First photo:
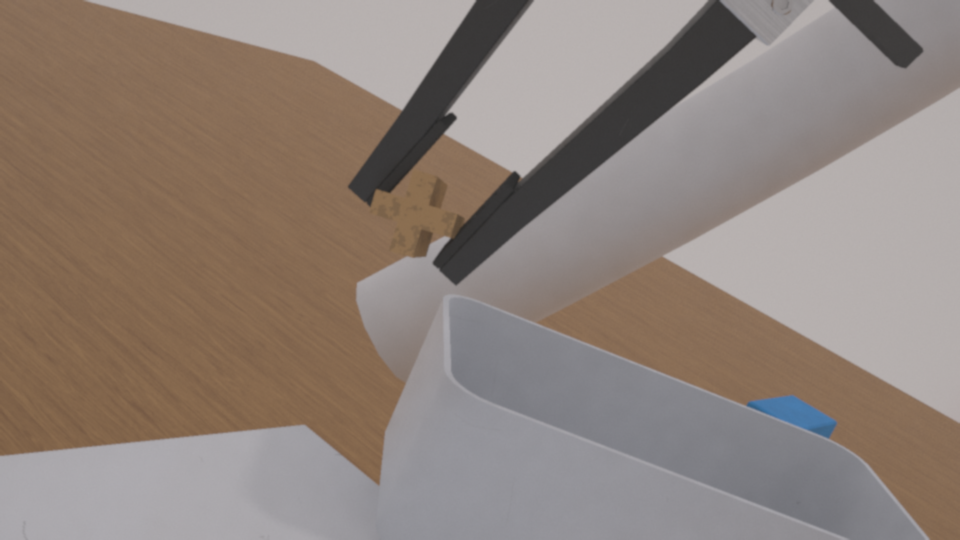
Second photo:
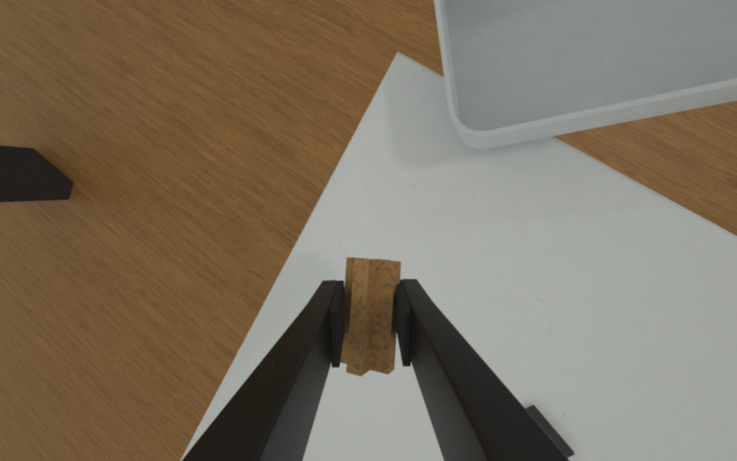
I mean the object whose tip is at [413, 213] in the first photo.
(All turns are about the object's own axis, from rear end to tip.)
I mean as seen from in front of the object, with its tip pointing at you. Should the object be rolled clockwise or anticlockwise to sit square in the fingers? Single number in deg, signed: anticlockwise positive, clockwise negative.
-26
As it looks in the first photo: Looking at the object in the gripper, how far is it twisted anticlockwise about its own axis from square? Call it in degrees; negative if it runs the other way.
26
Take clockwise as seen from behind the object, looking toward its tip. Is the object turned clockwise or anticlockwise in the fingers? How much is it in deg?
26 degrees clockwise
